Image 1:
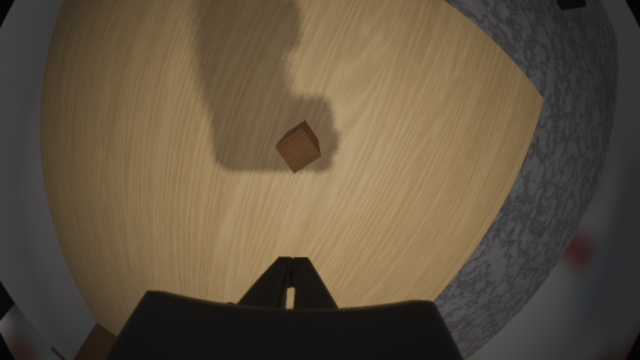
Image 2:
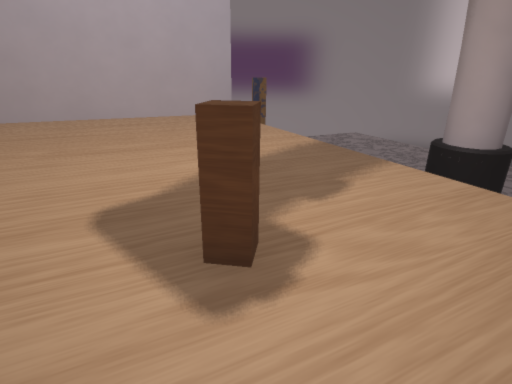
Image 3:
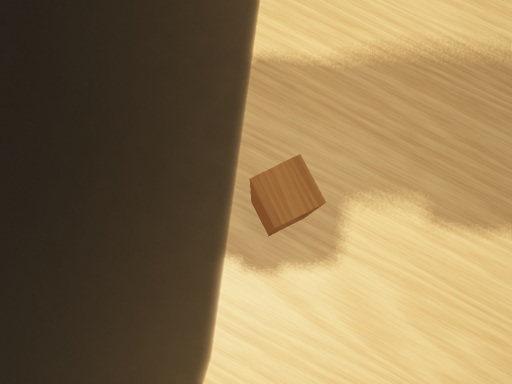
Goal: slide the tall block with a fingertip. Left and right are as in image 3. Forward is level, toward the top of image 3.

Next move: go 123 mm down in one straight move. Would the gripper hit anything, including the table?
No.
